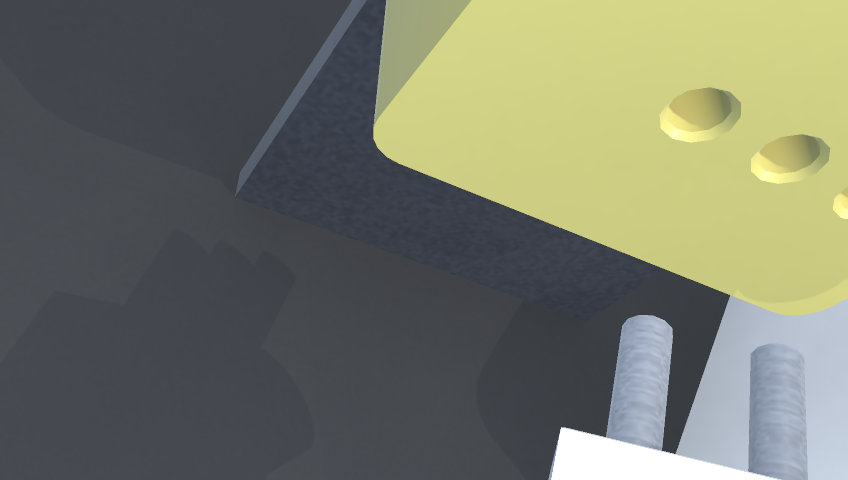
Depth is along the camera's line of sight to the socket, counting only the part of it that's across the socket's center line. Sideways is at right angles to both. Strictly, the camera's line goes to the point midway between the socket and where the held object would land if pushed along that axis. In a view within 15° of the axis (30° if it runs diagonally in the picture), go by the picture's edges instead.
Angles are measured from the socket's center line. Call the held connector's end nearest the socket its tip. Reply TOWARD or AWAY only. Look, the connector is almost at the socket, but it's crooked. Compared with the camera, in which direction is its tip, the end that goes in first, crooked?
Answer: AWAY

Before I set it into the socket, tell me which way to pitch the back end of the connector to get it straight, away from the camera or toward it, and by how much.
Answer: Away from the camera by 13°

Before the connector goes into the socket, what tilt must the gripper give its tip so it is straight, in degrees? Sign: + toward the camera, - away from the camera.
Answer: +13°

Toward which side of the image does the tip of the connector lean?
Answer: Right

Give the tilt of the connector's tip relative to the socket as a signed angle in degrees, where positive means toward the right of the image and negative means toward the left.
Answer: +8°

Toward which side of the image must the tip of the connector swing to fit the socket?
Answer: Left

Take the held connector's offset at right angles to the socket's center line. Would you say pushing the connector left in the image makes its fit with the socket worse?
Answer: Yes

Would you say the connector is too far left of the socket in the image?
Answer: Yes

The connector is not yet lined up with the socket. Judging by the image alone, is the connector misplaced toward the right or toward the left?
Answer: Toward the left

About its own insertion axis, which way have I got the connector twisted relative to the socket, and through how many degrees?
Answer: Counterclockwise, through 30 degrees.

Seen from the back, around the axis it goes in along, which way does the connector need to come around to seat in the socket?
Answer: Clockwise

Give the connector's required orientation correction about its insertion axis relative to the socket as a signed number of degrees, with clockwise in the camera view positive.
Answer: 30°

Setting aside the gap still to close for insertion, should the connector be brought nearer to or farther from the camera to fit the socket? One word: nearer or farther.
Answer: nearer

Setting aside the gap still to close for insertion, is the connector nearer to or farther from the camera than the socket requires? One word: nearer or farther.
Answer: farther

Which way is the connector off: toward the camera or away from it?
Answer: Away from the camera, 4 mm.
